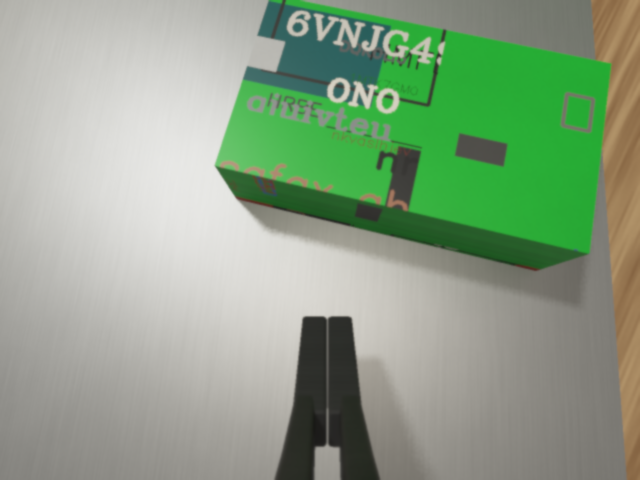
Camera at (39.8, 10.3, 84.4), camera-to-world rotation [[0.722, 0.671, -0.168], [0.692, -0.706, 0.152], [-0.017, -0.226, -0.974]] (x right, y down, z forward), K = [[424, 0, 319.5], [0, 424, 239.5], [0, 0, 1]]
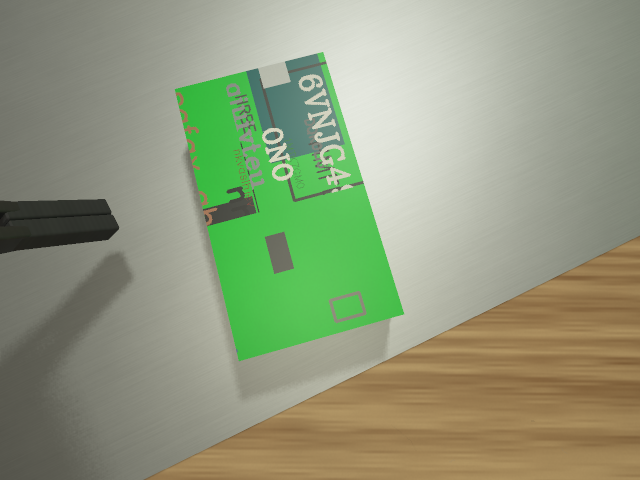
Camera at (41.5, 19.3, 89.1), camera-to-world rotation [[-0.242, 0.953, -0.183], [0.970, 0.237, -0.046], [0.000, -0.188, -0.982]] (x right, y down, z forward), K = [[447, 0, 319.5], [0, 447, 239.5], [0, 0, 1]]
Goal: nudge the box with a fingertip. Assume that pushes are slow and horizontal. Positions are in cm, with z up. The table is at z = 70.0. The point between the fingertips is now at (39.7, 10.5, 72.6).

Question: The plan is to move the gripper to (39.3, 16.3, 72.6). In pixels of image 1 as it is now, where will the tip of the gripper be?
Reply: (452, 176)

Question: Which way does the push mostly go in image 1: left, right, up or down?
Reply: up

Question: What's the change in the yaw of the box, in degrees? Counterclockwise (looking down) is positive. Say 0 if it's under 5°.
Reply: 18
